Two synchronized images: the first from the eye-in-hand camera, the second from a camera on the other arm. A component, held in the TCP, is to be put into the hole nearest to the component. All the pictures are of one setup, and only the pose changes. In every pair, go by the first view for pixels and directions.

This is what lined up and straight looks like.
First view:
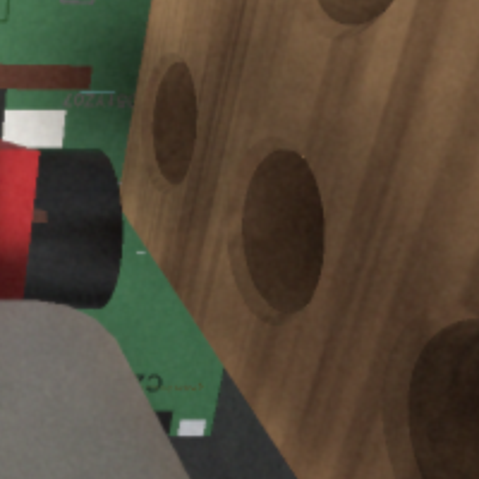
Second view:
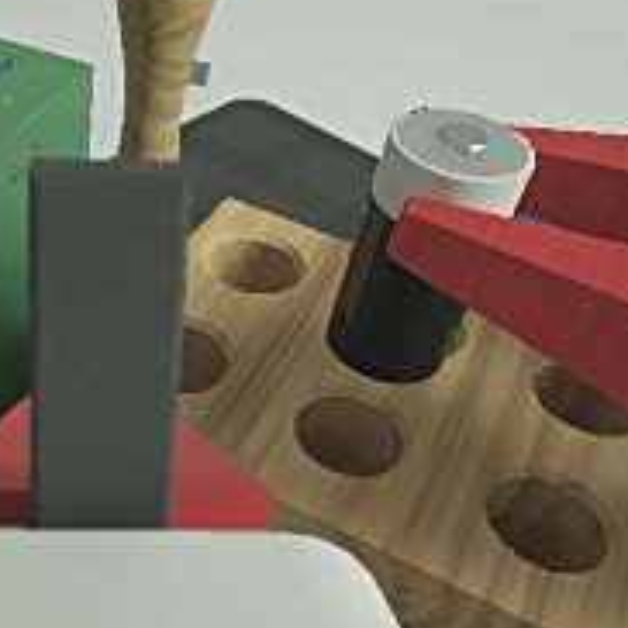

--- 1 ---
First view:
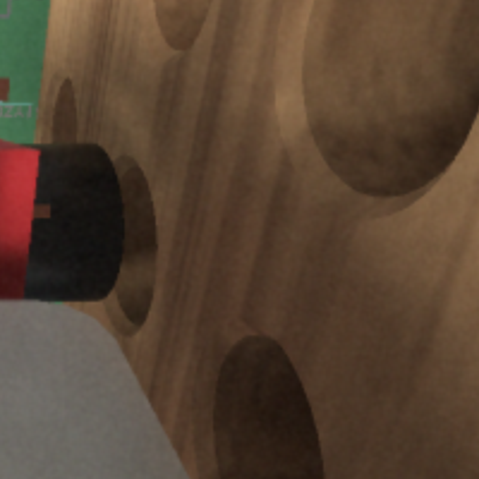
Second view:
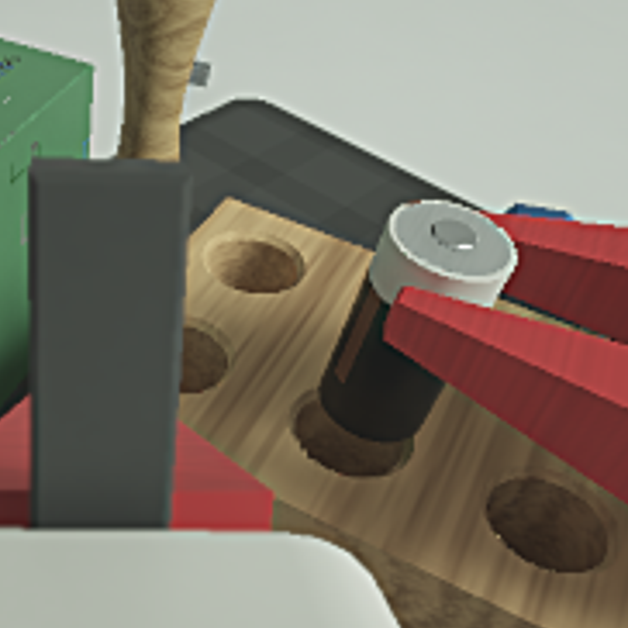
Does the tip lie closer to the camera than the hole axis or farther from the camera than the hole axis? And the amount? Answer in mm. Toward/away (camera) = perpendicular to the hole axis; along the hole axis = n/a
3.9 mm closer
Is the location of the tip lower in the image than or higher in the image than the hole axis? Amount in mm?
3.9 mm higher
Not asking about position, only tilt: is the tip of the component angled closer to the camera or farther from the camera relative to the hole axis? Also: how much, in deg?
3 deg farther
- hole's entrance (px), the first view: (122, 245)
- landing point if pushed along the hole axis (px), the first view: (130, 222)

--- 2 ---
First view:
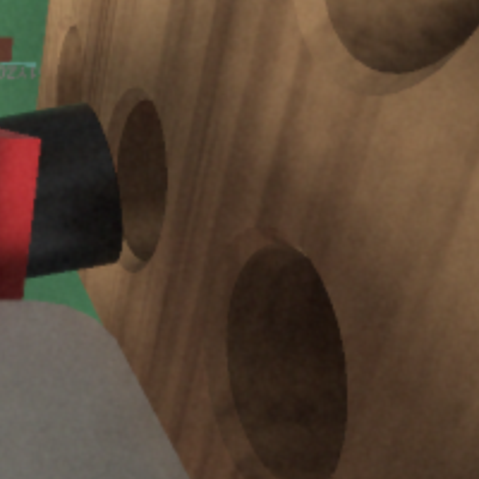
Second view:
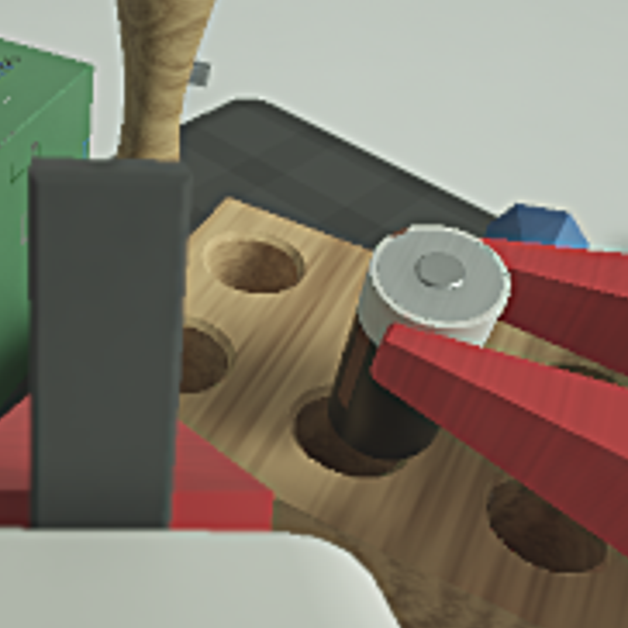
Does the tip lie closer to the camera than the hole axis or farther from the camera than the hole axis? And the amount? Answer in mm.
5.7 mm closer
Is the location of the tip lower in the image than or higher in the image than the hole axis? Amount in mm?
0.5 mm lower
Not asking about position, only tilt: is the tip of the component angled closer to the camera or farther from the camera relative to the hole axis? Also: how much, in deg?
5 deg closer
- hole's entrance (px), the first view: (130, 179)
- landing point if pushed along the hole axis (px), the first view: (143, 182)

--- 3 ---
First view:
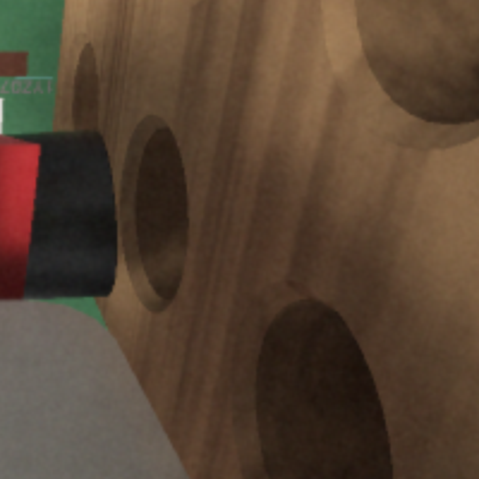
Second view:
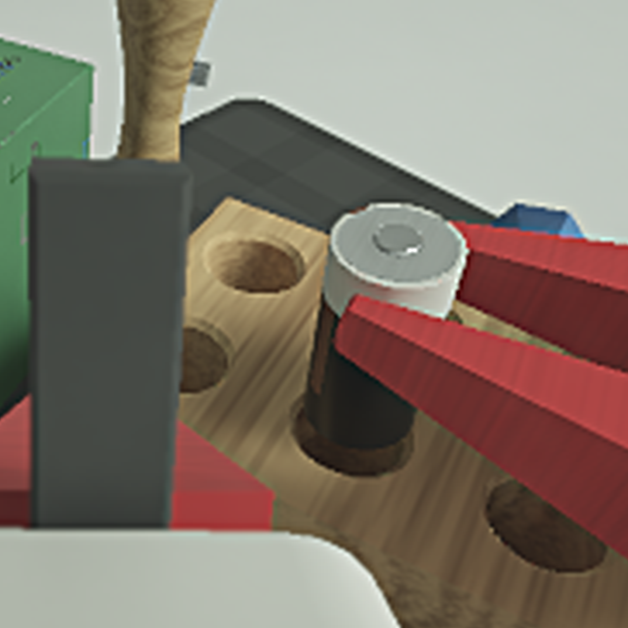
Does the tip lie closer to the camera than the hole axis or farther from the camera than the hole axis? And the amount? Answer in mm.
0.1 mm farther
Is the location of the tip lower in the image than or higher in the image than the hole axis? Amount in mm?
0.2 mm higher
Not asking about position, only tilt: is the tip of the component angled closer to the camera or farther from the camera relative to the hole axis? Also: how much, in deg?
7 deg closer
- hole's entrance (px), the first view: (150, 213)
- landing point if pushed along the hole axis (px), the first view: (149, 211)
